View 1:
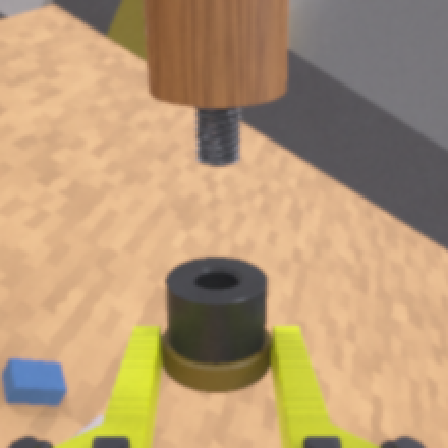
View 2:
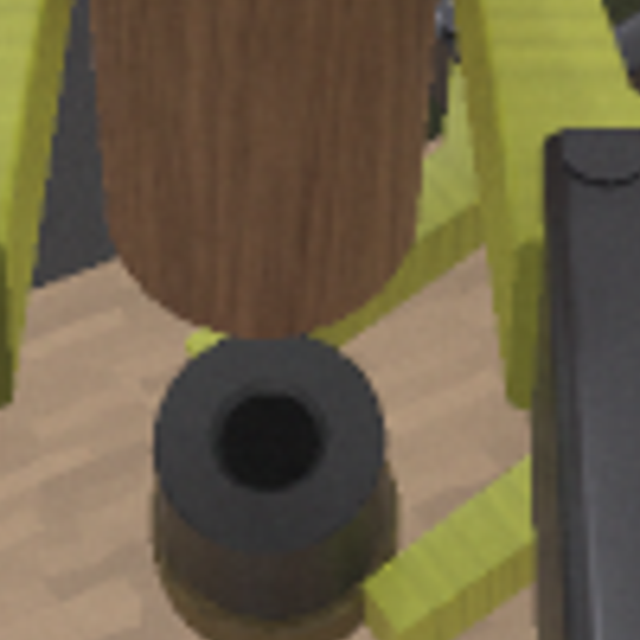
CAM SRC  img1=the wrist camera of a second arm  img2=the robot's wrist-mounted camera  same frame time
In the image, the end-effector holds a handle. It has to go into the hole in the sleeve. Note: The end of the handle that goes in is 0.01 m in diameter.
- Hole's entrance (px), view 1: (216, 277)
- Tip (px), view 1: (218, 159)
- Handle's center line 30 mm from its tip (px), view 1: (216, 13)
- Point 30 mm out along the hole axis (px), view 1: (216, 155)
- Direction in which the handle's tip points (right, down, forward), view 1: [0.01, 0.87, 0.49]
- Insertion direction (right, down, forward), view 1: [0.00, 0.89, 0.46]
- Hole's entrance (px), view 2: (268, 435)
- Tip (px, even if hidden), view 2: (262, 283)
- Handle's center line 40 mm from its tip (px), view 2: (263, 28)
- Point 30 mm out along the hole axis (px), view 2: (257, 286)
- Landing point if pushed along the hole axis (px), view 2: (273, 428)
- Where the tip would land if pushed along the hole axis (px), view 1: (218, 279)

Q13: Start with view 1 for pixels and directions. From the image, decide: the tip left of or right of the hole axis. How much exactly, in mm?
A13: Right, 0.4 mm

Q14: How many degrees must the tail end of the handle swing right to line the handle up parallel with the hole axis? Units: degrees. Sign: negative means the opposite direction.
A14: 1
